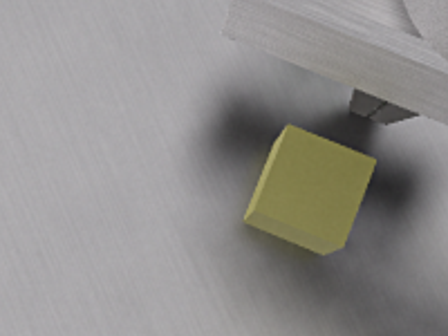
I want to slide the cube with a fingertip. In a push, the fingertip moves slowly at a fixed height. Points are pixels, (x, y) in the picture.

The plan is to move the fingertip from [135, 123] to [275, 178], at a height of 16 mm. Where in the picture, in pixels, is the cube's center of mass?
[306, 192]

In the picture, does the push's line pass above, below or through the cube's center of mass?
Through it

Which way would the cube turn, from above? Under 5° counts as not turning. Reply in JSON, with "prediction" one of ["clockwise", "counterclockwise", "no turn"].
{"prediction": "no turn"}
